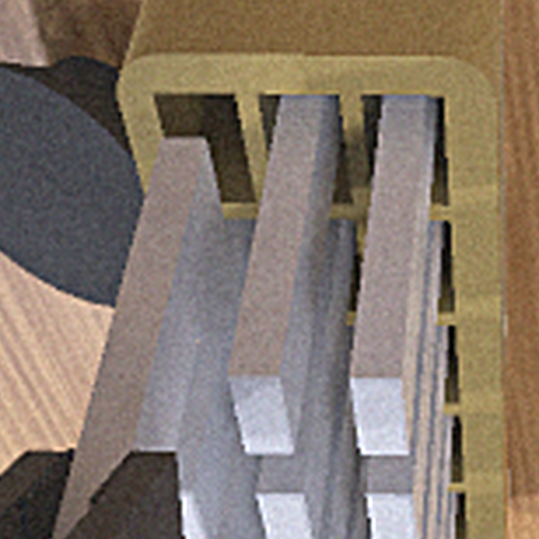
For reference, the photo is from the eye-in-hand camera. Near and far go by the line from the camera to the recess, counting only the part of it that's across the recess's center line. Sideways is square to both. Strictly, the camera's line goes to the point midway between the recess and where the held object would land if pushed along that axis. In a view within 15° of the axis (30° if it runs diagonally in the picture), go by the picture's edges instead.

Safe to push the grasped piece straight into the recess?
Yes. It's lined up and straight, so slide it straight in.
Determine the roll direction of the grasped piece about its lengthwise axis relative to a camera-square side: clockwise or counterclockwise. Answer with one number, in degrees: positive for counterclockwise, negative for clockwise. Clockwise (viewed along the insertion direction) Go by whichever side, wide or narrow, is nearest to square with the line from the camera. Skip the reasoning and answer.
+21
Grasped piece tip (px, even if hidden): (194, 178)
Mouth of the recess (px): (206, 150)
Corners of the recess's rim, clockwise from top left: (152, 92), (235, 93), (257, 203), (180, 202)
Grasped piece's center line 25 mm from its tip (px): (165, 298)
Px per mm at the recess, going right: 6.9
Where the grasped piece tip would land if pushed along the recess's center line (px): (203, 139)
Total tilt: 0°
